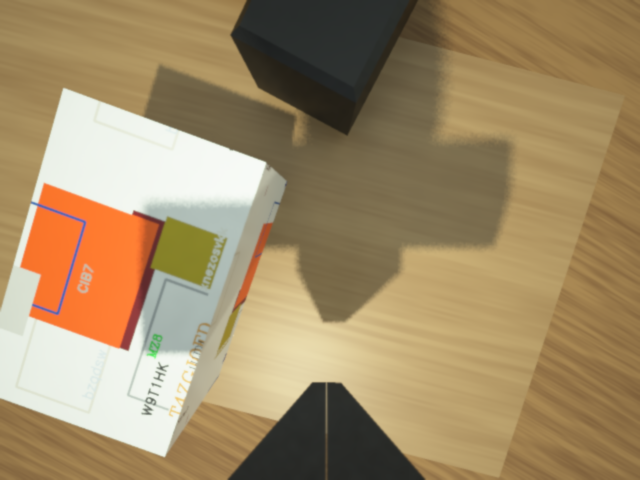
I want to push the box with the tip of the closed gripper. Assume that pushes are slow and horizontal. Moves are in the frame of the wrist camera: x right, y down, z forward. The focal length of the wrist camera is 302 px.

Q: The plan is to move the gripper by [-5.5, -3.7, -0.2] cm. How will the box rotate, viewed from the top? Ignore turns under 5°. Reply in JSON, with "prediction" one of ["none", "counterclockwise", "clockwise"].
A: {"prediction": "none"}
